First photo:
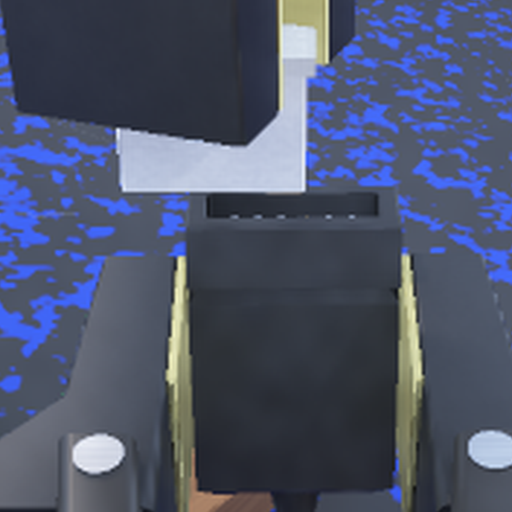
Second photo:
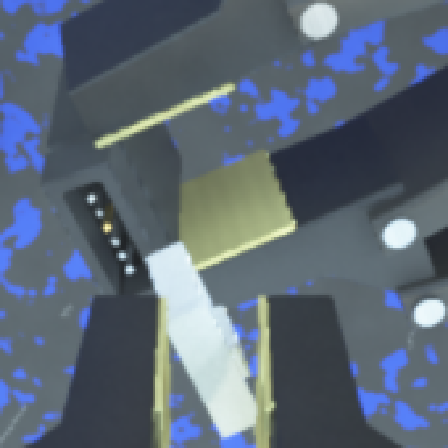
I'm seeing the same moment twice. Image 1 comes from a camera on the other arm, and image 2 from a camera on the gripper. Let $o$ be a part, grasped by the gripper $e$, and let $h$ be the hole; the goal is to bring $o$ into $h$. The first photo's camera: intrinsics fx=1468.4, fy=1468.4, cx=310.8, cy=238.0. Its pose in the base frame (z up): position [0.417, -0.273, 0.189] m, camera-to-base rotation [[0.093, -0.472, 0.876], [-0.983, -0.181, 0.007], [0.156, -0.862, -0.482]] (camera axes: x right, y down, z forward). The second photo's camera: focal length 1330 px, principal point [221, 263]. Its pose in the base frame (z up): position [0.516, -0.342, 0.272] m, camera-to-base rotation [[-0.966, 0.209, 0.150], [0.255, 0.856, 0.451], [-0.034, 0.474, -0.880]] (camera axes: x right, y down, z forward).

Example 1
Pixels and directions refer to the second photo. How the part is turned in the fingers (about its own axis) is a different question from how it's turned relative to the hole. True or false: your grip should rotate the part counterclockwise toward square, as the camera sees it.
False
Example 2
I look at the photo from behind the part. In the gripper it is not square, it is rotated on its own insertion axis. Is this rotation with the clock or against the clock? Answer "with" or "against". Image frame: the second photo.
against
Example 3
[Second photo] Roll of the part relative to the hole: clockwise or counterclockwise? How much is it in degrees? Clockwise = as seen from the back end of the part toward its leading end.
0 deg
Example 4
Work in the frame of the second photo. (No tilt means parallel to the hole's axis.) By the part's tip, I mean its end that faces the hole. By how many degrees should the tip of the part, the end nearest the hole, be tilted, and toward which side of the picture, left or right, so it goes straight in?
11° to the right
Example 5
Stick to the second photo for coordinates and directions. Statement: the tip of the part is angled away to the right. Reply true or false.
false
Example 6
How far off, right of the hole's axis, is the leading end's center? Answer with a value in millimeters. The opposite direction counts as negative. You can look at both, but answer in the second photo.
10.8
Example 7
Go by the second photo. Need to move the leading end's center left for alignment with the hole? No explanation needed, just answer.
yes
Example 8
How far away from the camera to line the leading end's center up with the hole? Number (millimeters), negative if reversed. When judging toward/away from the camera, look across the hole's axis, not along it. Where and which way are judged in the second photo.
-3.4
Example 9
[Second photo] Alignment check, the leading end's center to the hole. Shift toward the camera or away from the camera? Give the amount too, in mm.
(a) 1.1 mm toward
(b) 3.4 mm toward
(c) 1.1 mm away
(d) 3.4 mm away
b
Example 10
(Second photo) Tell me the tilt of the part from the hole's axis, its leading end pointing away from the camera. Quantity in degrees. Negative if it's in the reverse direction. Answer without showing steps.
6
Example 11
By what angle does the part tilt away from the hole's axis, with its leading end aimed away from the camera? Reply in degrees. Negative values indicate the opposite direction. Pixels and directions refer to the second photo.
6
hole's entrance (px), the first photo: [293, 205]
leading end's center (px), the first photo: [214, 178]
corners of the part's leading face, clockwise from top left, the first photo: [125, 162], [305, 163], [305, 194], [121, 194]
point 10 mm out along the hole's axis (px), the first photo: [292, 118]
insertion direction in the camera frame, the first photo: [0.00, 0.88, 0.47]
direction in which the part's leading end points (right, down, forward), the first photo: [-0.01, 0.75, 0.66]
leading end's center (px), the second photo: [189, 301]
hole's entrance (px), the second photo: [110, 241]
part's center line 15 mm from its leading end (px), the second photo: [213, 368]
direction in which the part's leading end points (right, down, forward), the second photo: [-0.21, -0.52, 0.83]
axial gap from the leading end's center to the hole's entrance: 7.2 mm
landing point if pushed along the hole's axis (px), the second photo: [190, 267]
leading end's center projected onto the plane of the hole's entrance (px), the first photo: [216, 242]
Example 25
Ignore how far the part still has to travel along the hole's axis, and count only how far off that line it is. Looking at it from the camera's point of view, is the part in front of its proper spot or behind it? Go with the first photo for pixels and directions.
front
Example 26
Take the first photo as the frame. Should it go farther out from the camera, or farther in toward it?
Farther out from the camera, 8.0 mm.
